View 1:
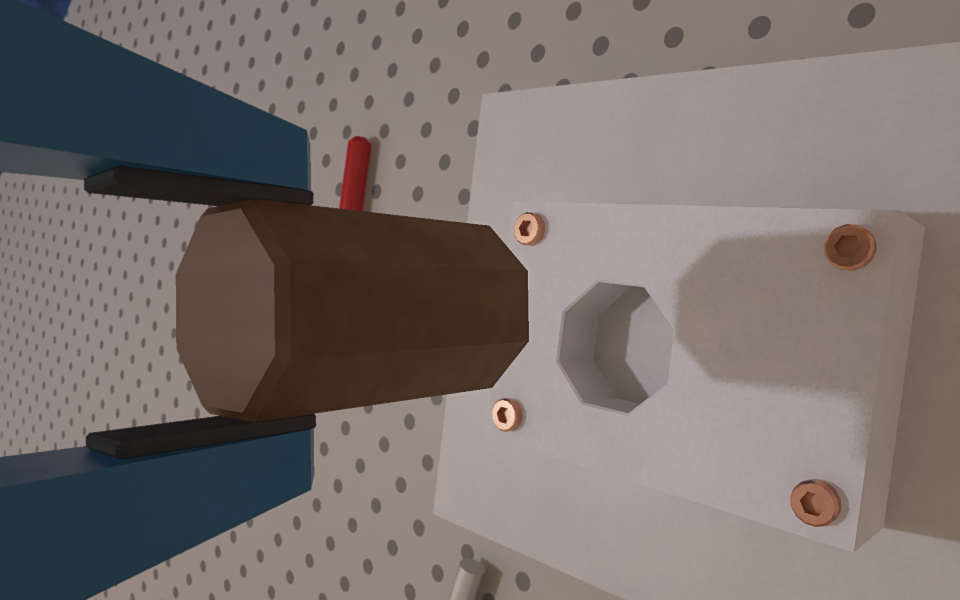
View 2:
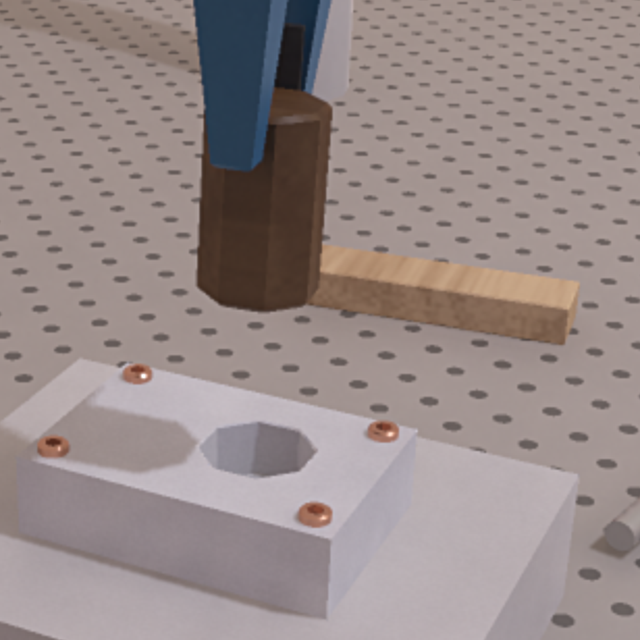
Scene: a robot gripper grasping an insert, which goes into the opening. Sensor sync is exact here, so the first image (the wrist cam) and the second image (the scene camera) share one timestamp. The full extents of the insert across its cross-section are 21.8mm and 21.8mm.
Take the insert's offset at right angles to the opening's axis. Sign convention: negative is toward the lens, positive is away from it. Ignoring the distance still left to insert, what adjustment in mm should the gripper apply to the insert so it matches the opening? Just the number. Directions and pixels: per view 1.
-1
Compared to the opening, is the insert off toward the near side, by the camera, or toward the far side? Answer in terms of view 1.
Toward the far side, 1 mm.
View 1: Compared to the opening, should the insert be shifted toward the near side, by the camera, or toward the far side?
Toward the near side, 1 mm.
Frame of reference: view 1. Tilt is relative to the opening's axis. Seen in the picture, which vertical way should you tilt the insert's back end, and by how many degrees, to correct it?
Up, 3°
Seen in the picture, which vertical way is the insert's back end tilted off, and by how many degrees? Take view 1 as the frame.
Down, 3°
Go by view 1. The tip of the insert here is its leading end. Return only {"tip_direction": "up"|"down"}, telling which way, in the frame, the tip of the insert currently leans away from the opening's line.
{"tip_direction": "up"}
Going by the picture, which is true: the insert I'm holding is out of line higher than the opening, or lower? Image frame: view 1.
higher
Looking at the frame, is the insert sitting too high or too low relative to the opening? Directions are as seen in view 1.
Too high
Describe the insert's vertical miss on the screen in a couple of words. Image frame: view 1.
Too far up
